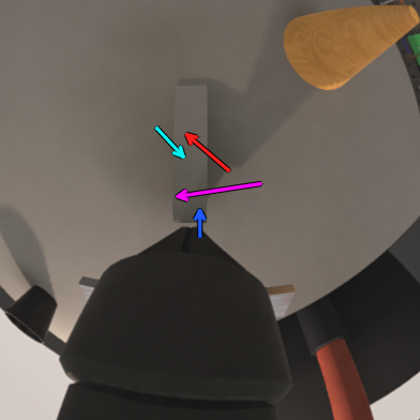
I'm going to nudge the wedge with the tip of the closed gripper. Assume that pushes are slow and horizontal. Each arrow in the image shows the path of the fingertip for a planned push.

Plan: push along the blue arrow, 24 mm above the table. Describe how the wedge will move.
It slides along with almost no turn.
